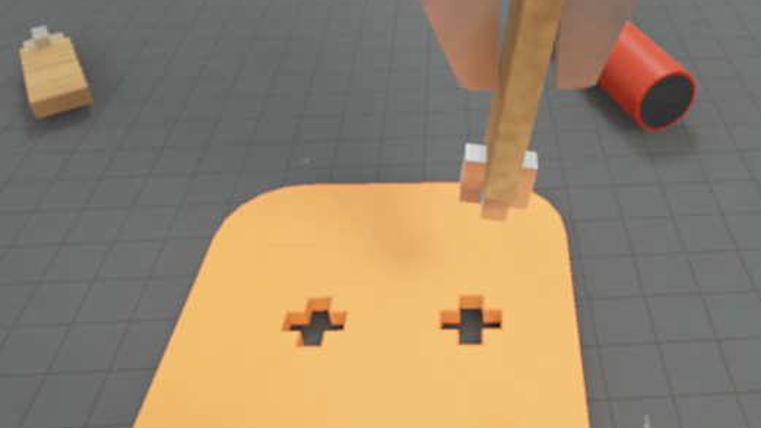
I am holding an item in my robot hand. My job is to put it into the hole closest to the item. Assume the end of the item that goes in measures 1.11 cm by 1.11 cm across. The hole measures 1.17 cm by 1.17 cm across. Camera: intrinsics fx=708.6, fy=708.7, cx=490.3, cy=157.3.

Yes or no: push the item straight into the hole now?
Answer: No. Swing the item's top 10° to the left, pivoting on its tip. Move the item 4.6 mm to the left and 1.2 mm away from the viewer. Then push it straight in.
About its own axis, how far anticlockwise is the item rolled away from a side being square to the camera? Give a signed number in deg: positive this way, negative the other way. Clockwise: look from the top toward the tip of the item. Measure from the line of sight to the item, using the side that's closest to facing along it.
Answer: 8
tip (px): [492, 197]
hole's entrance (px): [470, 318]
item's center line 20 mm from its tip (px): [514, 95]
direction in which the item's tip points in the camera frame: [-0.16, 0.77, 0.61]
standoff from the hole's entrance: 31.6 mm
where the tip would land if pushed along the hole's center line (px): [495, 322]
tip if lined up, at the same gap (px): [464, 194]
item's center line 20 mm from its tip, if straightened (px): [490, 94]
